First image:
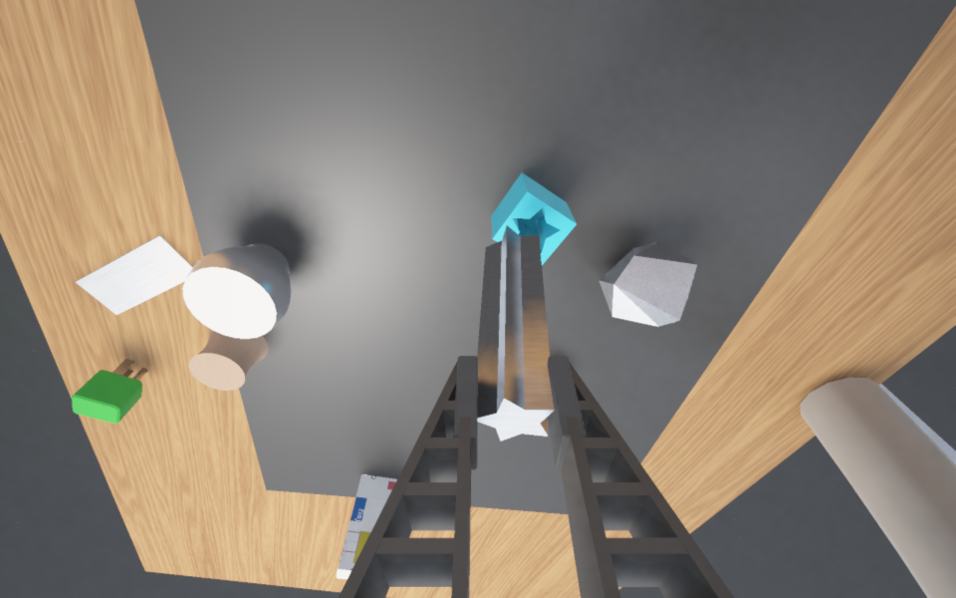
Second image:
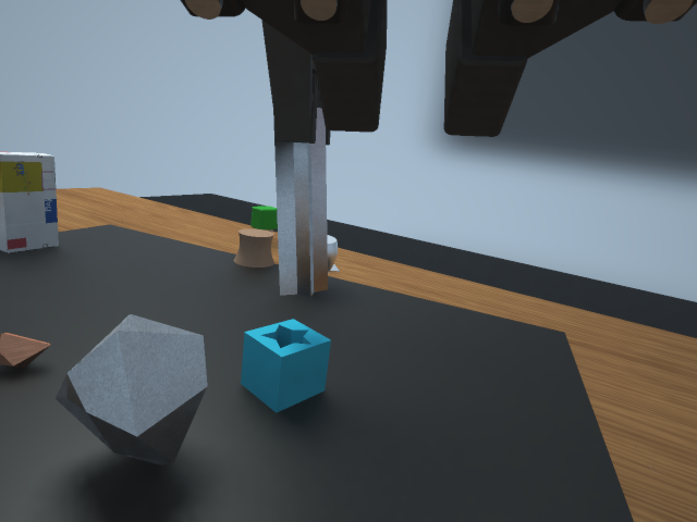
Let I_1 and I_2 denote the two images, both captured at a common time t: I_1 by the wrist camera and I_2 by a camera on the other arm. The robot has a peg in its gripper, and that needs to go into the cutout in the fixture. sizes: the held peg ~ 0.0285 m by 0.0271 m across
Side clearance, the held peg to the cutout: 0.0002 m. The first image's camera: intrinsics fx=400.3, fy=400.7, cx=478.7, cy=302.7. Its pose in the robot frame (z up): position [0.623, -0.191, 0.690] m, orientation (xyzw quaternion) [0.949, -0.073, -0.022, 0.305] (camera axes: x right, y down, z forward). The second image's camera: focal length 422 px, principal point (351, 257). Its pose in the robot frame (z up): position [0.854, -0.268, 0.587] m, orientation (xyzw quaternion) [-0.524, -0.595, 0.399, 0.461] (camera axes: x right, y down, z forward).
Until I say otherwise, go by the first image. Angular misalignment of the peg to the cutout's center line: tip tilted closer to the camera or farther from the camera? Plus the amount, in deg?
7 degrees closer
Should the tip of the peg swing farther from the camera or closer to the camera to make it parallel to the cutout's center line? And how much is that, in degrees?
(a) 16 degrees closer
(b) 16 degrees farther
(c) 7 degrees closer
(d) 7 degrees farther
d
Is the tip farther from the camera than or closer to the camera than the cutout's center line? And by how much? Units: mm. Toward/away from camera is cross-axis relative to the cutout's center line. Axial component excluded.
5 mm closer
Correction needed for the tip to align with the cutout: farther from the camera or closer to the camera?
Farther
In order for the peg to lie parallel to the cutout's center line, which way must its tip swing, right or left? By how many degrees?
6 degrees left
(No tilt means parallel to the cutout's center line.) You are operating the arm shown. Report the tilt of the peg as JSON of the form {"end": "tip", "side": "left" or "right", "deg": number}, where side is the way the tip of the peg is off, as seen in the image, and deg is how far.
{"end": "tip", "side": "right", "deg": 6}
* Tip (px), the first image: (514, 248)
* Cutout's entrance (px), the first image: (534, 231)
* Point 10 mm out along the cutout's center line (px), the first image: (536, 239)
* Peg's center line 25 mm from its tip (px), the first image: (514, 279)
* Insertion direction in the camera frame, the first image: [0.00, -0.58, 0.81]
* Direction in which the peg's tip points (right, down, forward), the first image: [0.06, -0.70, 0.72]
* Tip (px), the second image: (301, 290)
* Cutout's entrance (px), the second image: (288, 336)
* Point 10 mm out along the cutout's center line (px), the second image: (289, 319)
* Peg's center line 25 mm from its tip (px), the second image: (300, 247)
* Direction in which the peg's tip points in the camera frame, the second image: [0.00, 0.98, 0.17]
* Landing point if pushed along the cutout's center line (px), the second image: (297, 327)
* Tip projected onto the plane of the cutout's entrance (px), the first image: (511, 229)
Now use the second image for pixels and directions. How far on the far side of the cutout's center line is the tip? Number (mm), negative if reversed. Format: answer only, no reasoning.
12
